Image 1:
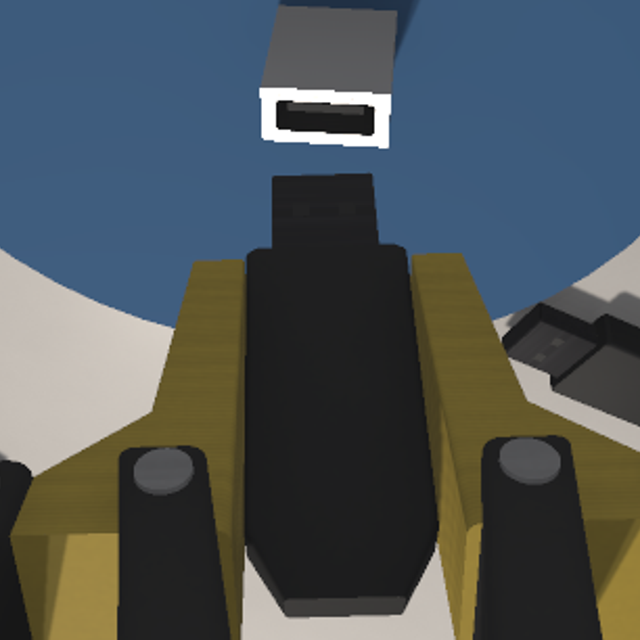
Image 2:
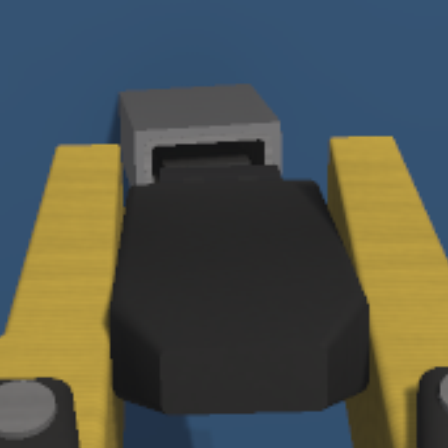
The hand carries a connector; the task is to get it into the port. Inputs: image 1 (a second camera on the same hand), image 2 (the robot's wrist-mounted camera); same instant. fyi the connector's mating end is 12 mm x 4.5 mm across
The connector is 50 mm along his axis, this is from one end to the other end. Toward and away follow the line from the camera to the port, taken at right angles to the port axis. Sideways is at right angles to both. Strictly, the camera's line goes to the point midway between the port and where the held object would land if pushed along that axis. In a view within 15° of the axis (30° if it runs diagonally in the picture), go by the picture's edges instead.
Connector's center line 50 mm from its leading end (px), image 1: (344, 602)
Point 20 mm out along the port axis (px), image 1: (308, 231)
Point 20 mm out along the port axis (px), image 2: (242, 225)
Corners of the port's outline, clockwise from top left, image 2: (151, 146), (264, 138), (265, 182), (153, 190)
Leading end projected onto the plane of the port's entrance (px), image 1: (330, 124)
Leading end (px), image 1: (321, 185)
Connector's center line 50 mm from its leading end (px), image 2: (243, 378)
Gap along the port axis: 11.3 mm

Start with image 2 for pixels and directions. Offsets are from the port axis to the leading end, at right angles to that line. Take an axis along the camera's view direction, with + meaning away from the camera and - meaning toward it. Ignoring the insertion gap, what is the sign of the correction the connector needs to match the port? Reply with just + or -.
+
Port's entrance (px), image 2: (208, 164)
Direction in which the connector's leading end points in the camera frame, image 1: [-0.01, -0.75, 0.66]
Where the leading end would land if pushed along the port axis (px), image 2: (202, 155)
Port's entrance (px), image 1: (325, 117)

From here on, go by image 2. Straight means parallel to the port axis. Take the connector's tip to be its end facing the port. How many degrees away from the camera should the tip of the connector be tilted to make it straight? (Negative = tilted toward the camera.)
-7°

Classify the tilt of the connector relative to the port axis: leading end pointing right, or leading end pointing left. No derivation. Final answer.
Right

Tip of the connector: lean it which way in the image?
Left
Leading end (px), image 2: (219, 187)
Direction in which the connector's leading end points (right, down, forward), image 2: [0.01, -0.16, 0.99]

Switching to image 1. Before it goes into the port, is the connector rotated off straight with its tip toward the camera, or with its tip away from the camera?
It's rotated with its tip toward the camera.
